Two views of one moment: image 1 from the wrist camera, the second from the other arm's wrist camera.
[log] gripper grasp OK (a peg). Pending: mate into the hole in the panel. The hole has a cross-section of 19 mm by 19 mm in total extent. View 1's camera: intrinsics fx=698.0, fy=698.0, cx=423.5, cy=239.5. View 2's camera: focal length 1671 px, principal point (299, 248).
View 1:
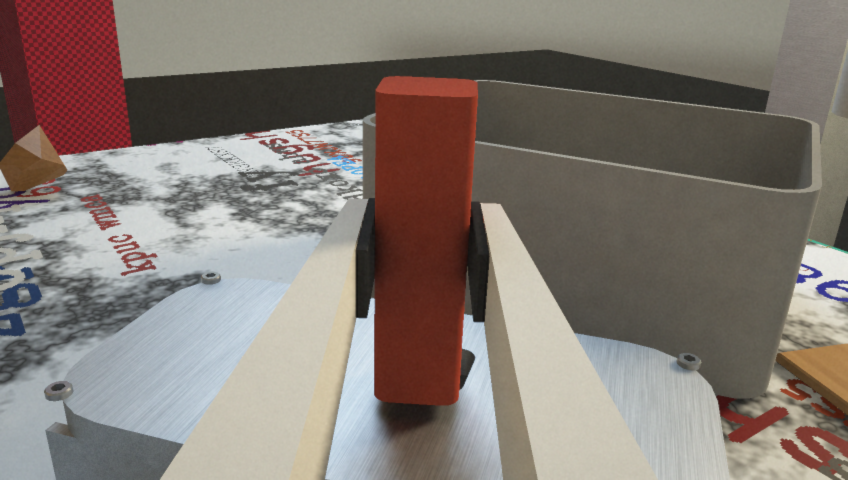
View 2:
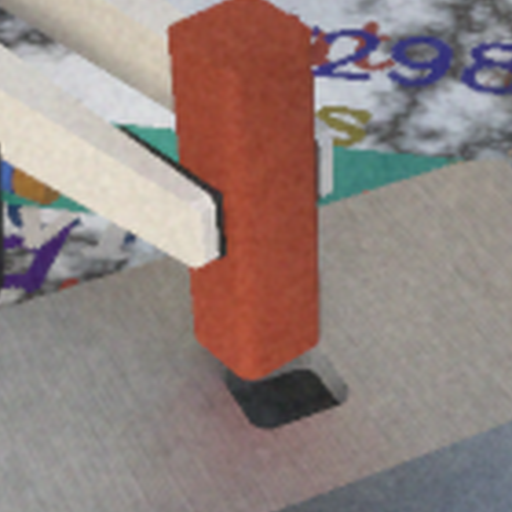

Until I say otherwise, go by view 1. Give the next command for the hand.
Turn the peg 13° clockwise, as seen from its top. Move the peg 2.6 mm right and 10.3 mm away from the camera. Then slide it straight in.

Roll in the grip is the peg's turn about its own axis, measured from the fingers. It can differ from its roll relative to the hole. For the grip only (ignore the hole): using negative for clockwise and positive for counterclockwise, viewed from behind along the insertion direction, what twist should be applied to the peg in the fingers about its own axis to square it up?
3°

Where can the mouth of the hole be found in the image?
(430, 364)

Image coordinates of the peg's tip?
(418, 379)

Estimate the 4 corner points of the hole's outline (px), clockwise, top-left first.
(404, 337), (478, 351), (459, 395), (377, 378)

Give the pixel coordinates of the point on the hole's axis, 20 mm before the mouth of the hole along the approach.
(433, 288)

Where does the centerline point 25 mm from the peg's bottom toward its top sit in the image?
(421, 276)

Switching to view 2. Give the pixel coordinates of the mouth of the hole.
(284, 382)

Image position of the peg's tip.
(257, 335)

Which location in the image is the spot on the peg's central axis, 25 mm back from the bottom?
(251, 226)

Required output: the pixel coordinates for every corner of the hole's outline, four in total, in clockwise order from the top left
(213, 367), (309, 334), (357, 398), (258, 435)

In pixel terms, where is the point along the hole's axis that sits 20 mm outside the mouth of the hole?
(280, 297)

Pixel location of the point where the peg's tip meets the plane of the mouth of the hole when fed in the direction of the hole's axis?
(258, 347)

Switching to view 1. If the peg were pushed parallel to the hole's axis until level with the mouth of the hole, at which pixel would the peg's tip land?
(417, 389)

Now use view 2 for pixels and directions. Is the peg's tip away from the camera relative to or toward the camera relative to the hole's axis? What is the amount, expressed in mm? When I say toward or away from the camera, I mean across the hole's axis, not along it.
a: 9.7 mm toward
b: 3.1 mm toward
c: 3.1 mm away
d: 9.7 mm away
d

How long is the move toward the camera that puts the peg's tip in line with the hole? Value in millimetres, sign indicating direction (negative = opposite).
9.7
